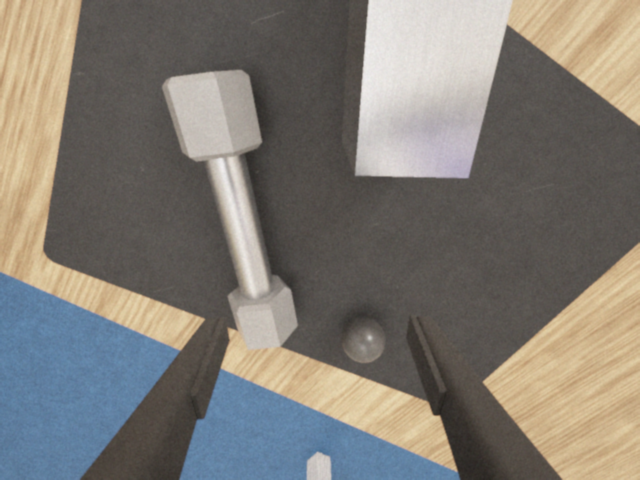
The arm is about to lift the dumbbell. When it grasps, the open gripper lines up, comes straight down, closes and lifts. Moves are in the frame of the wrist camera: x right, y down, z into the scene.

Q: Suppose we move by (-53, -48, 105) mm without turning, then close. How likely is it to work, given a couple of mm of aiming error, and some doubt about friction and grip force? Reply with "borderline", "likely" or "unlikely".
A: likely

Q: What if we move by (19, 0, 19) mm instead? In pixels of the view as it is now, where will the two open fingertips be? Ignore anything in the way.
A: (286, 315) and (440, 314)
